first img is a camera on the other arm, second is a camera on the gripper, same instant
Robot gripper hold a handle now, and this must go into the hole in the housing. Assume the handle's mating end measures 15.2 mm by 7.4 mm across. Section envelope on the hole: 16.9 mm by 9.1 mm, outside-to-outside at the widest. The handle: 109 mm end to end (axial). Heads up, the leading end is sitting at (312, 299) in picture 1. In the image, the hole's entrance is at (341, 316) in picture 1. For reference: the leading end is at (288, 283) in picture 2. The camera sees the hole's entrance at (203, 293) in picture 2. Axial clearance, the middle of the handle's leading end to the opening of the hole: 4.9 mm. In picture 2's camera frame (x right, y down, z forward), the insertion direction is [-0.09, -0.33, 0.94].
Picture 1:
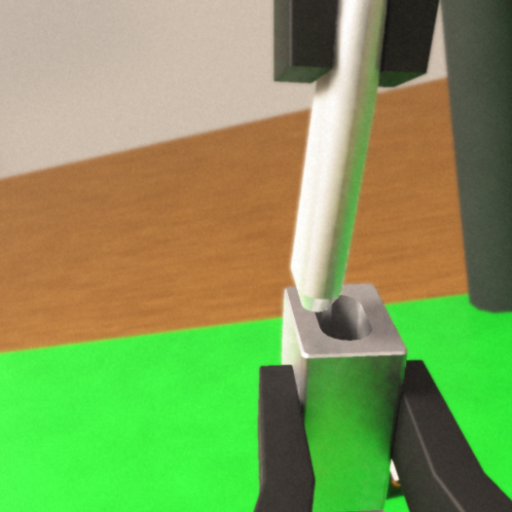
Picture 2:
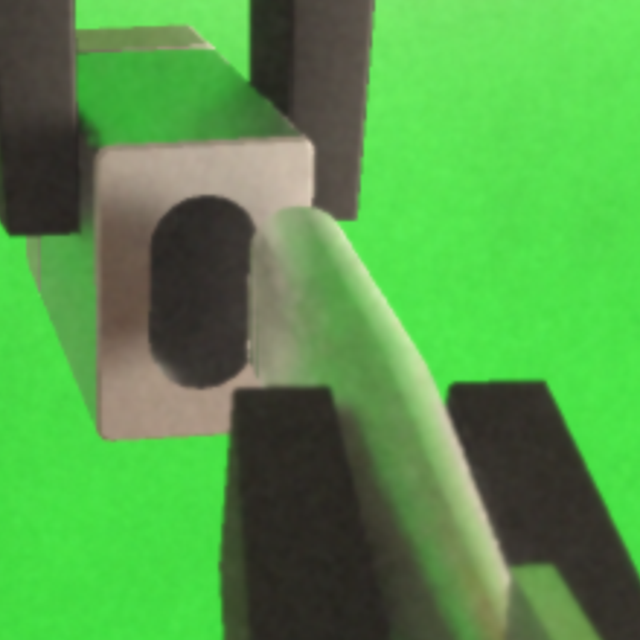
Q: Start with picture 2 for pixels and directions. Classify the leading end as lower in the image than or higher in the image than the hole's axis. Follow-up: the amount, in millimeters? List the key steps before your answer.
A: Leading end at (288, 283), hole at (203, 293)
Gap along the axis ≈ 4.9 mm
Pushed straight in, it lands at (273, 265)
Its miss has a component of 26.3 px up in the image
Scale that way ≈ 11.6 px/mm
Offset = 26.3 / 11.6 = 2.3 mm
=> Higher, 2.3 mm
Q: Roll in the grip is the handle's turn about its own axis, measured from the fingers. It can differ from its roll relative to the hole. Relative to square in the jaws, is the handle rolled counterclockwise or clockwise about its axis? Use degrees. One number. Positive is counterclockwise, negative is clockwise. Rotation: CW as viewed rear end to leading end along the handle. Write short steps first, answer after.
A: Across its leading end, its midline runs from (260, 284) to (315, 282)
Square in the fingers, that would run from (260, 284) to (315, 282)
So it's rolled about 0°
=> 0
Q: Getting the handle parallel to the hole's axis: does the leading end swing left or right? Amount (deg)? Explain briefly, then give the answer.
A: Leading end at (288, 283)
50 mm back along its center line: (423, 551)
If it were straight, that would be at (495, 548)
The difference has a component of 70.9 px left
At about 16.95 px/mm, that's 70.9 / 16.95 = 4.2 mm
Its rear end leans asin(4.2 / 50) = 5° that way, so its leading end points right
=> Left, 5°
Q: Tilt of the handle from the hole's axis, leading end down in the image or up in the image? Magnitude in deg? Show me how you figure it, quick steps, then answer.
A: Leading end at (288, 283)
50 mm back along its center line: (423, 551)
If it were straight, that would be at (495, 548)
The difference has a component of 1.8 px down in the image
At about 15.87 px/mm, that's 1.8 / 15.87 = 0.1 mm
Its rear end leans asin(0.1 / 50) = 0° that way
=> 0°
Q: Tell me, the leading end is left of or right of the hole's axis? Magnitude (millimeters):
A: Right, 5.8 mm
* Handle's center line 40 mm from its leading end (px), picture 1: (350, 55)
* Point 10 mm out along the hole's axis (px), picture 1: (345, 266)
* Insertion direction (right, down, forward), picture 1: [0.03, 0.85, 0.53]
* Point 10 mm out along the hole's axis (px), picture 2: (229, 333)
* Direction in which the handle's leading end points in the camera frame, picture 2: [-0.01, -0.33, 0.94]
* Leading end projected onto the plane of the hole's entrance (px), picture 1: (311, 323)
